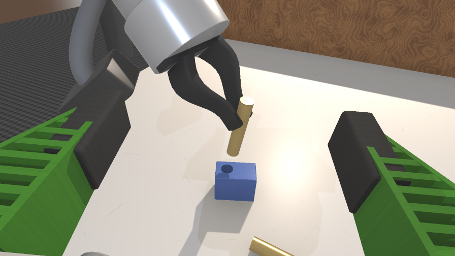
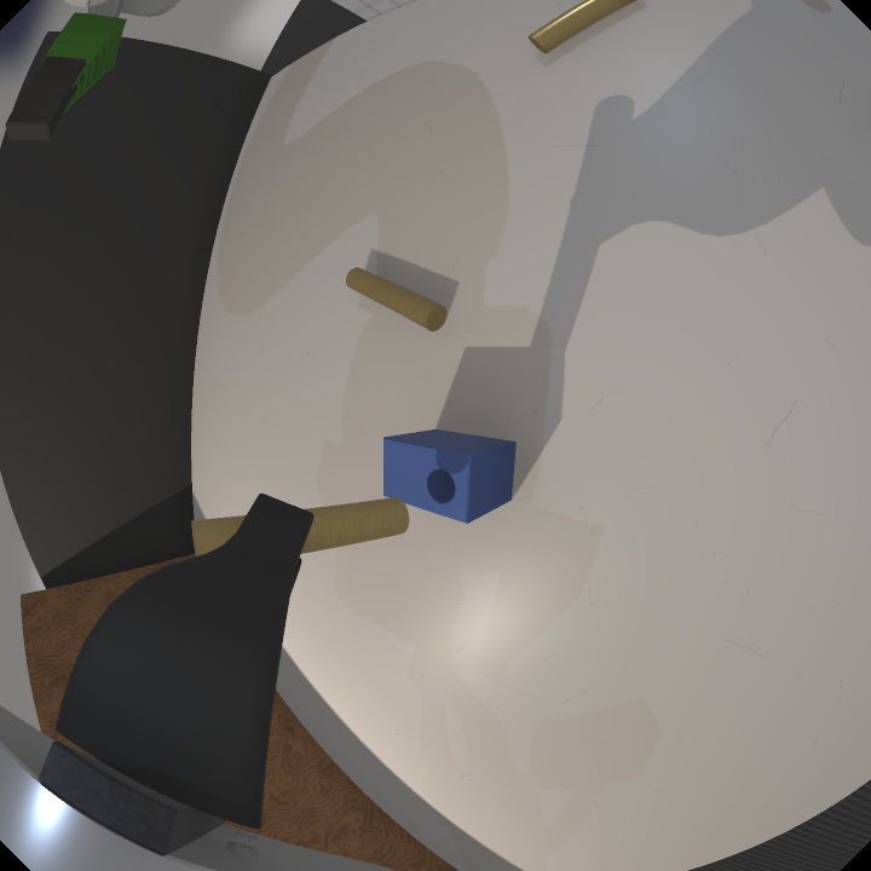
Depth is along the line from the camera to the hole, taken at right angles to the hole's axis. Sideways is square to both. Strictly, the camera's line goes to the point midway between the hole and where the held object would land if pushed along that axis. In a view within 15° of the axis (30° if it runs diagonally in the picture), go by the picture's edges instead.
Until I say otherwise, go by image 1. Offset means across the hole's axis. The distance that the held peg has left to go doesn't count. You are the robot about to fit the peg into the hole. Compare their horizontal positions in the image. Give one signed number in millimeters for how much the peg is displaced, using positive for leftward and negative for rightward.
-5.3 mm
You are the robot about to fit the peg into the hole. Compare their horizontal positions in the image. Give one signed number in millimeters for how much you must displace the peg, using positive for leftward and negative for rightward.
+5.3 mm
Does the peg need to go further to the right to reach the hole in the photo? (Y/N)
N
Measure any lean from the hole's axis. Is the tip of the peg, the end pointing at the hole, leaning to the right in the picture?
No
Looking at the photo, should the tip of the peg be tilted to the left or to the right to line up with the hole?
To the right.
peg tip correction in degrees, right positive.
8
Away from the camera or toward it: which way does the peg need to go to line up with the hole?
toward
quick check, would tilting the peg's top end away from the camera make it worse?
no
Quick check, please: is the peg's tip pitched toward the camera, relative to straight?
No
